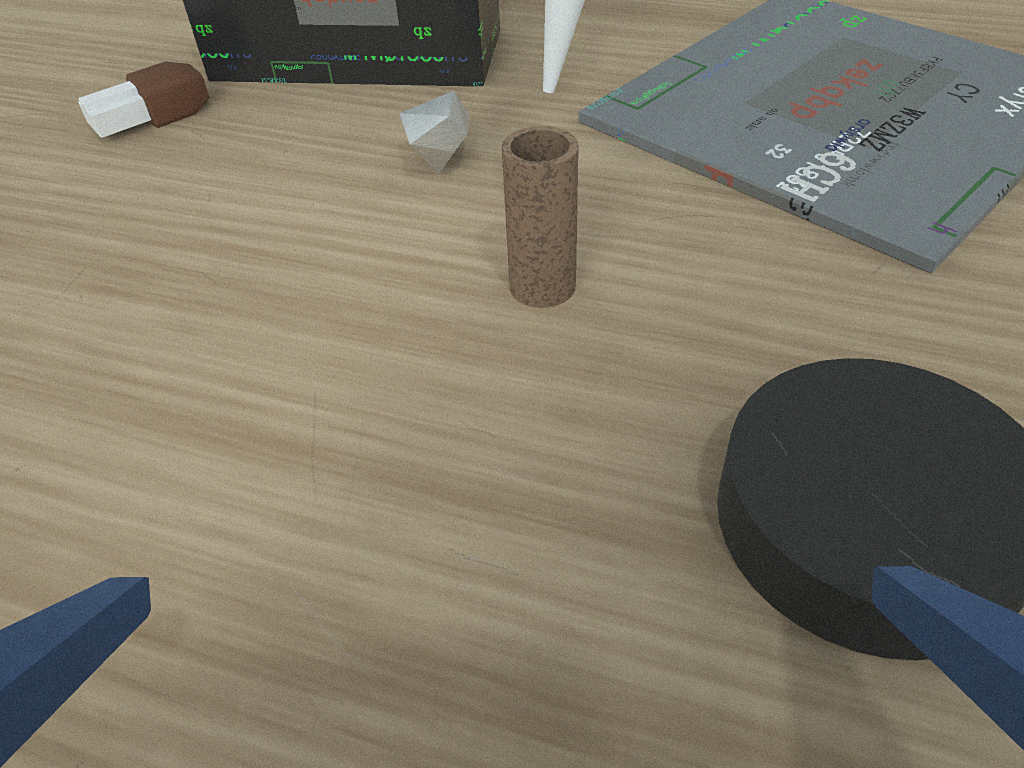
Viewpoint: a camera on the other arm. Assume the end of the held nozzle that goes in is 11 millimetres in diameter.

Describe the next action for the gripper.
Tilt the held nozzle's top 11 deg left and 18 deg towards the camera, pivoting on its tip. Move the held nozzle 1.8 mm left and 10.2 mm towards the camera. Then push it straight in.
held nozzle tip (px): (548, 91)
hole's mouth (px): (539, 145)
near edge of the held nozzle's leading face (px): (548, 92)
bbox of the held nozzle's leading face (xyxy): [543, 90, 553, 93]
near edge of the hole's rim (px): (540, 161)
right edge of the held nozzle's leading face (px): (553, 92)
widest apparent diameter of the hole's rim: 59 px
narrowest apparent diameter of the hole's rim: 31 px
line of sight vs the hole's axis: 60 deg
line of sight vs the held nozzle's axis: 81 deg
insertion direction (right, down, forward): [0.04, 0.69, 0.72]
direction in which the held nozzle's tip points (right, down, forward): [-0.16, 0.86, 0.48]
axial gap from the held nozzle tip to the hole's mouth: 5.7 mm
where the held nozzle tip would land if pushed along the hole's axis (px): (548, 118)
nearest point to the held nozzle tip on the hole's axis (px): (539, 118)
